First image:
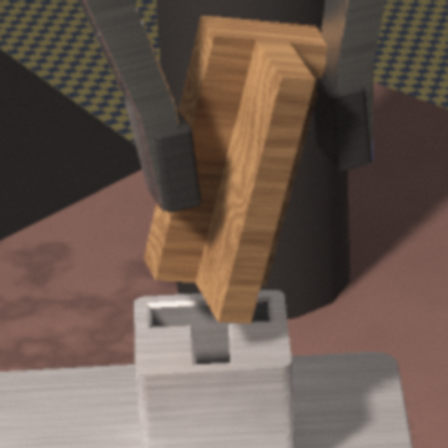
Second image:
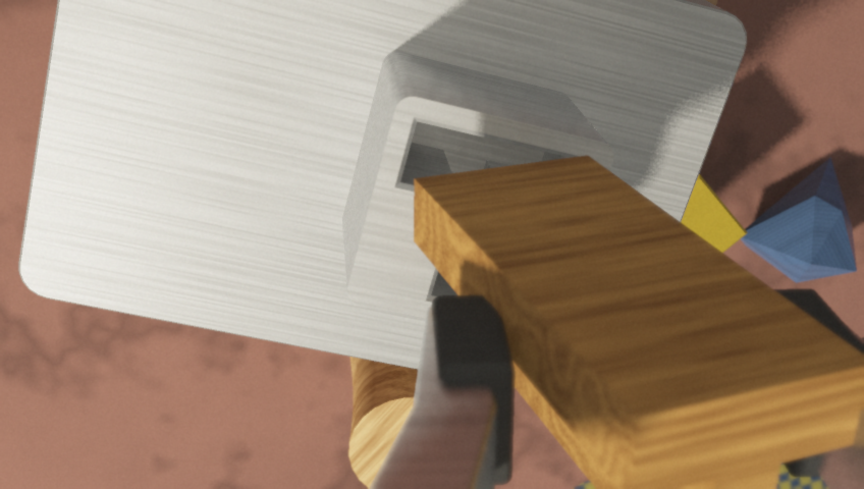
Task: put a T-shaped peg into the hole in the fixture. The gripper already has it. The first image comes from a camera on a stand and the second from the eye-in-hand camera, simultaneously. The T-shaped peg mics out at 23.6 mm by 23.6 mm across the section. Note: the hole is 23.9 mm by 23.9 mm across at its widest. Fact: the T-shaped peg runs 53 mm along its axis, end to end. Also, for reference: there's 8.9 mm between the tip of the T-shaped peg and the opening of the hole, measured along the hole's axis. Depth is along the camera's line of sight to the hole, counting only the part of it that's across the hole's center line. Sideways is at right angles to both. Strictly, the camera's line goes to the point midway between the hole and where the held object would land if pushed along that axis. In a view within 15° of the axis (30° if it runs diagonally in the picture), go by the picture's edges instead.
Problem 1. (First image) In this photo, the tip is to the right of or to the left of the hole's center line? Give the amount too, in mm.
right, 1.4 mm
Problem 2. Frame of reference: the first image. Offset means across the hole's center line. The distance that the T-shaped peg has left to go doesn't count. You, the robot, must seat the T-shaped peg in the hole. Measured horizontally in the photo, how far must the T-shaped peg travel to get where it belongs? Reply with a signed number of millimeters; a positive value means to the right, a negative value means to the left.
-1.4 mm
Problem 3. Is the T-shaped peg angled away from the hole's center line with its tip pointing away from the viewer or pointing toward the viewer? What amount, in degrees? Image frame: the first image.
toward, 1°
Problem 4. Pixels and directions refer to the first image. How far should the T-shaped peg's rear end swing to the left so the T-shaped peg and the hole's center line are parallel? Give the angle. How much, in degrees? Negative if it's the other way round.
15
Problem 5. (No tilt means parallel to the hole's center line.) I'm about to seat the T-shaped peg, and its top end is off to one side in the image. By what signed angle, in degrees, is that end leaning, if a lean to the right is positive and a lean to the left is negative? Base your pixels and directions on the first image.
15°
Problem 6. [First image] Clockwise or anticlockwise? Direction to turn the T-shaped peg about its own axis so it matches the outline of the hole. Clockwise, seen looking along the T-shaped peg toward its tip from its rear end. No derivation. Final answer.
clockwise
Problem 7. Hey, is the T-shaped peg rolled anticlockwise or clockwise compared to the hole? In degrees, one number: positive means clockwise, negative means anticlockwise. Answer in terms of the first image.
-15
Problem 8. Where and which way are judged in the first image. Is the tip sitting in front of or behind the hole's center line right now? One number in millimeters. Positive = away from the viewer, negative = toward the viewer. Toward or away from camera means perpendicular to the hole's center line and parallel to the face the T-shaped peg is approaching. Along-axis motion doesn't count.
0.1
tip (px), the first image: [216, 291]
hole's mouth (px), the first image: [211, 331]
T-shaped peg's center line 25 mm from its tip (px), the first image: [244, 180]
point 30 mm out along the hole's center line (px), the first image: [203, 197]
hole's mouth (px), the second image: [479, 225]
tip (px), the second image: [499, 251]
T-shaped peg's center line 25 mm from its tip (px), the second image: [592, 347]
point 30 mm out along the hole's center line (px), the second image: [517, 323]
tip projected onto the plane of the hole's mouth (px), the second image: [489, 226]
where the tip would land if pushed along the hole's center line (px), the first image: [218, 330]
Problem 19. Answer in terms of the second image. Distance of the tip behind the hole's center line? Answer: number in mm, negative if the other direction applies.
0.8
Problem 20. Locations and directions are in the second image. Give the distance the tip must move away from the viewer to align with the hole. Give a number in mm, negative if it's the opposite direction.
-0.8
